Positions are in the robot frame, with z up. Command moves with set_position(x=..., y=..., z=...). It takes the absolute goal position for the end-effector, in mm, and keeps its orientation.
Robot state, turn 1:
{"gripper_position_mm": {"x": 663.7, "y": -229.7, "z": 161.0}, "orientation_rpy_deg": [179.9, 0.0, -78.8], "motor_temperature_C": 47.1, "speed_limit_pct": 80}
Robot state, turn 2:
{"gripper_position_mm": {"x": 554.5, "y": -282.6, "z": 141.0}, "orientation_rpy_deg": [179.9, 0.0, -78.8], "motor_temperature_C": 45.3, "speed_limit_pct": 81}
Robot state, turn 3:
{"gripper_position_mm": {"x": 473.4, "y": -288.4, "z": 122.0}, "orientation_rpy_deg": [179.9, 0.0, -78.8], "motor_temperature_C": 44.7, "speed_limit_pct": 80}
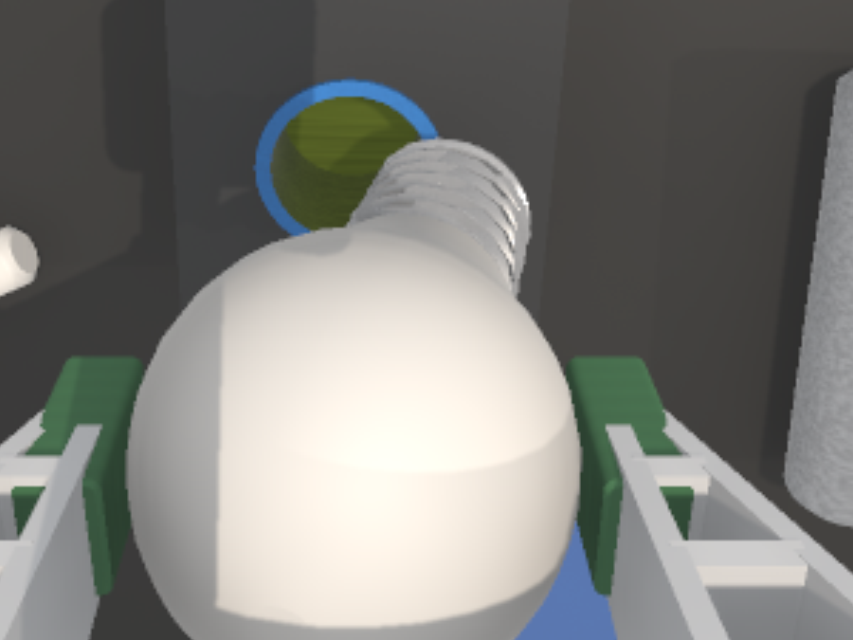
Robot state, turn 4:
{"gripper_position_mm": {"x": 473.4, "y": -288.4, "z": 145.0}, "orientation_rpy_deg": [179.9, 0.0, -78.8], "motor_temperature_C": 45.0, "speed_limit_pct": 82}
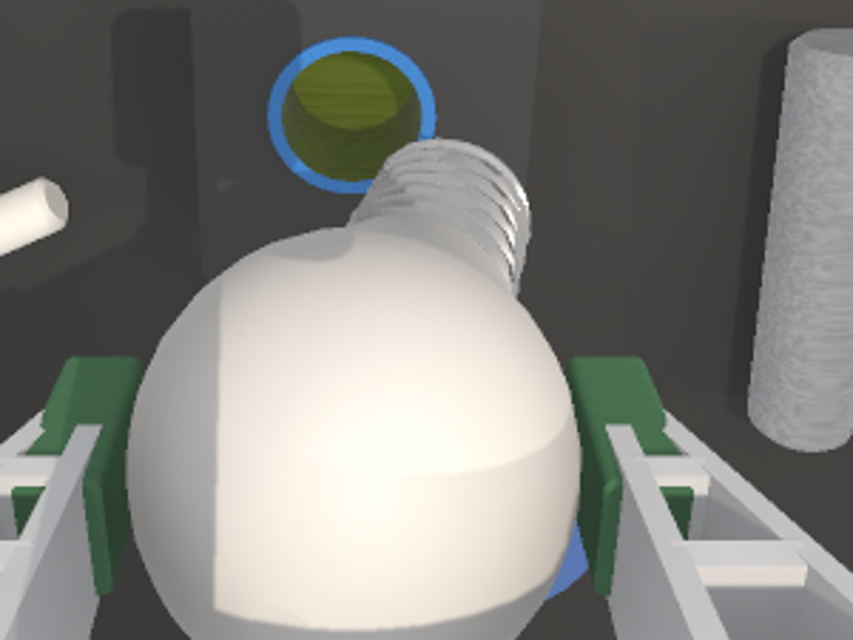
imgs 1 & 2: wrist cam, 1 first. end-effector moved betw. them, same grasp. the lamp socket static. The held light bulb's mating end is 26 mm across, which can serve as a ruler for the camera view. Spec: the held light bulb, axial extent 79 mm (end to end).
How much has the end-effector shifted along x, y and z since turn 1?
{"x": -190.3, "y": -58.7, "z": -16.0}
